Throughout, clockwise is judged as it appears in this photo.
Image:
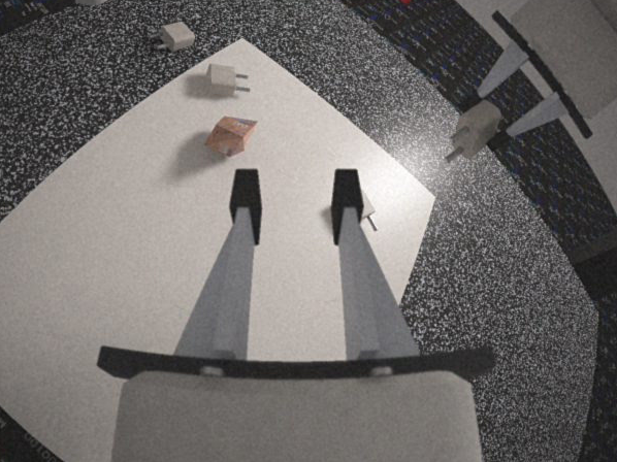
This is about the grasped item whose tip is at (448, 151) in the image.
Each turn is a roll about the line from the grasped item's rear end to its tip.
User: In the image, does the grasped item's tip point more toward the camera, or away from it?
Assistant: toward

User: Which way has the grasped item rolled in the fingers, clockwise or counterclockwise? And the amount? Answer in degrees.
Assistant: 24° counterclockwise
